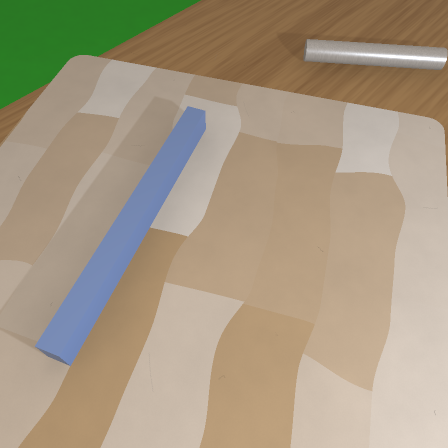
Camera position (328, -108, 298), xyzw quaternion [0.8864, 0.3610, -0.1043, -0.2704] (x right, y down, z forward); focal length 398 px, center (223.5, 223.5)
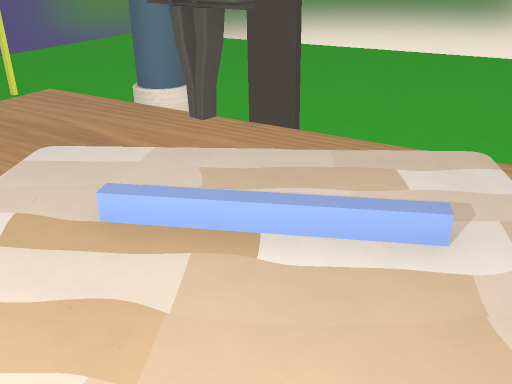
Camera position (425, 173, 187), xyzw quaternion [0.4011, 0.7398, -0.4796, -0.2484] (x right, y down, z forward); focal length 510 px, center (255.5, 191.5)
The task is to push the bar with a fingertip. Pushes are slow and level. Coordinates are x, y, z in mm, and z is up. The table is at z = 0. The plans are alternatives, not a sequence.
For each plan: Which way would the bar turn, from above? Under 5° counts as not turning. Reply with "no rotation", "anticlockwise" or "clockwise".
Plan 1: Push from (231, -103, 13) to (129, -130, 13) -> clockwise
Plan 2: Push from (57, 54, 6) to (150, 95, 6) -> clockwise
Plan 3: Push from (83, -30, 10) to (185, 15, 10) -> clockwise
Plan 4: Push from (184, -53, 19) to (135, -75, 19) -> clockwise
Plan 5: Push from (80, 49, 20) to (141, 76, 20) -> clockwise
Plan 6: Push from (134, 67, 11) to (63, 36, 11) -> anticlockwise
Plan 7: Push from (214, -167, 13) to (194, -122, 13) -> no rotation
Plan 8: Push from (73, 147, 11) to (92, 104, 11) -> no rotation
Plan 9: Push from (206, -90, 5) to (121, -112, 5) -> clockwise
